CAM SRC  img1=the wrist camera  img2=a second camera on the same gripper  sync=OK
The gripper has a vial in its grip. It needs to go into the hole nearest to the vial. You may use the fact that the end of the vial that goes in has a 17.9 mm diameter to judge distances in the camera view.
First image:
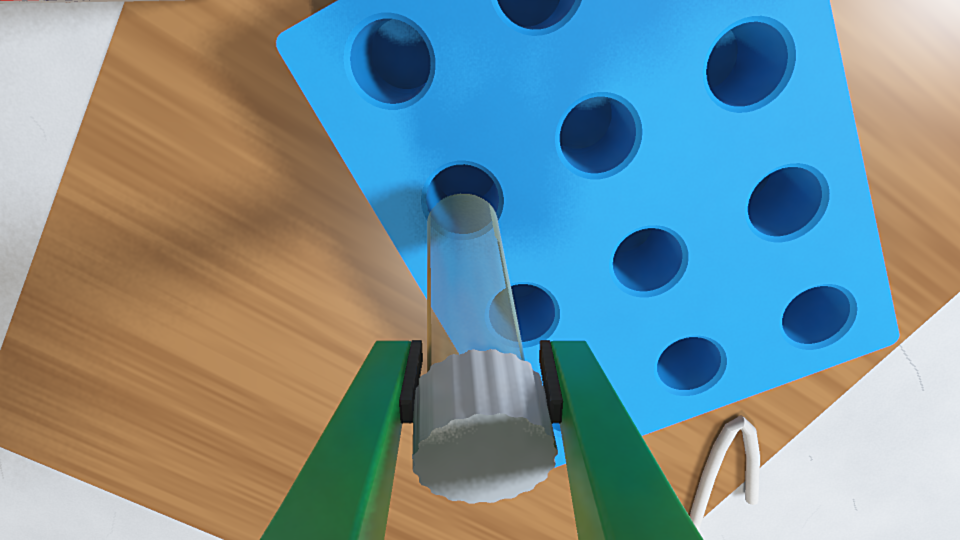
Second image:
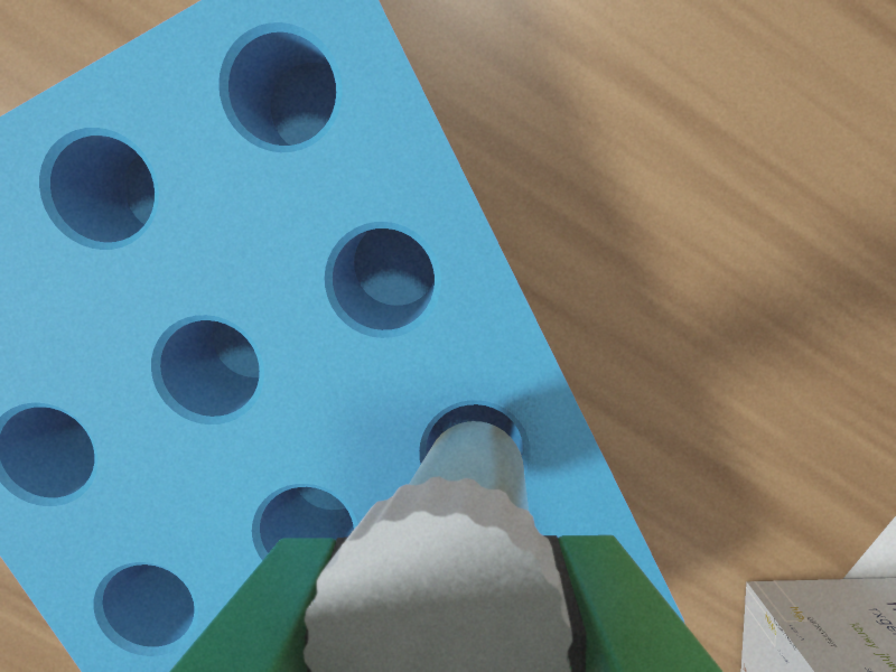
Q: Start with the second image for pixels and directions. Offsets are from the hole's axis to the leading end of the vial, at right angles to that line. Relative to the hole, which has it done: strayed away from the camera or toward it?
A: toward
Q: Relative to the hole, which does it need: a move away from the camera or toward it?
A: away
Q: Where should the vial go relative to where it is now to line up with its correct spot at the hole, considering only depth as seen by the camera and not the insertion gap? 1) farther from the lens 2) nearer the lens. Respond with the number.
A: 1
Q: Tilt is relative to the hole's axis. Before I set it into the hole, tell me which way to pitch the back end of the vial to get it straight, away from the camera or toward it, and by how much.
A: Away from the camera by 11°
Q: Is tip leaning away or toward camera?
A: away
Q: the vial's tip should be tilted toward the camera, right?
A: yes
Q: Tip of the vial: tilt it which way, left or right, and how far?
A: 4° to the left
